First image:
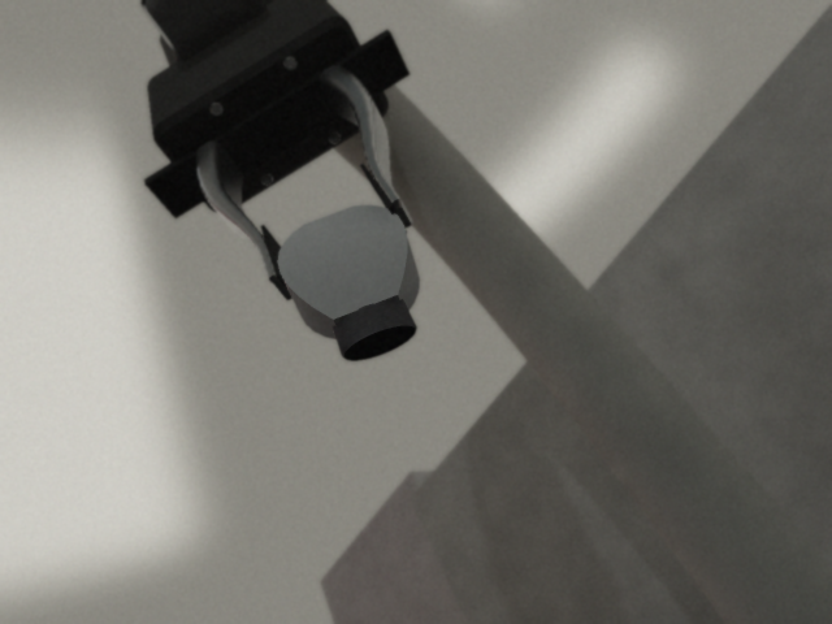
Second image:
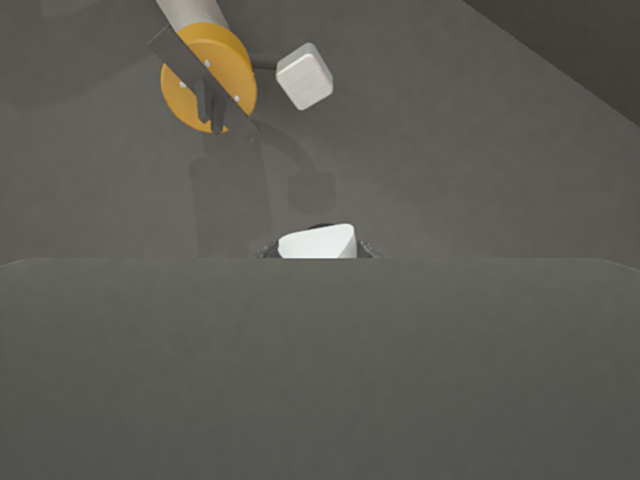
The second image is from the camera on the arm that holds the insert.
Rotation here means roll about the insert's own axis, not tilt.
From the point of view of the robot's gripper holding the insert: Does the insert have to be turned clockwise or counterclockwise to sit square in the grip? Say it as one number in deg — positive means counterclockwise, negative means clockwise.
-11
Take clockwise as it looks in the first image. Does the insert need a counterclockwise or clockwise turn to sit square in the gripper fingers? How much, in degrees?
counterclockwise, 11°
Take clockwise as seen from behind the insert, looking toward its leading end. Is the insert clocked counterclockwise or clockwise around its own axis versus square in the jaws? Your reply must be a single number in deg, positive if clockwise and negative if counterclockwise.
-11
